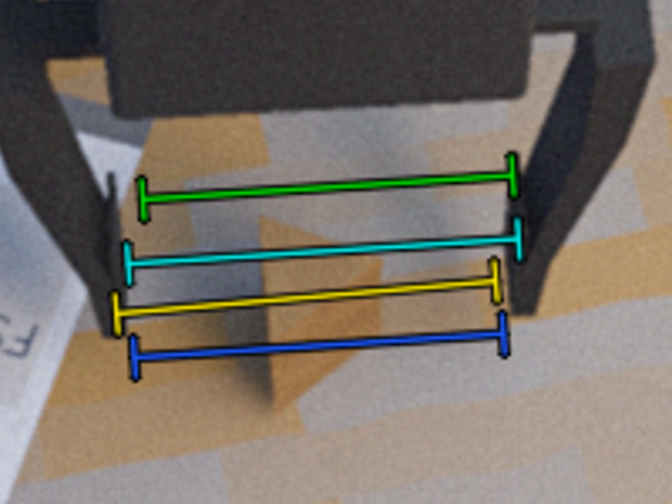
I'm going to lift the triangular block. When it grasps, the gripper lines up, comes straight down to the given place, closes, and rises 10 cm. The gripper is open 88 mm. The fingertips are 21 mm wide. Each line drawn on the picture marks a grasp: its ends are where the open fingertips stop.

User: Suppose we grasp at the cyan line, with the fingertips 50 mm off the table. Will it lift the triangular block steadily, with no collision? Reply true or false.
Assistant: false
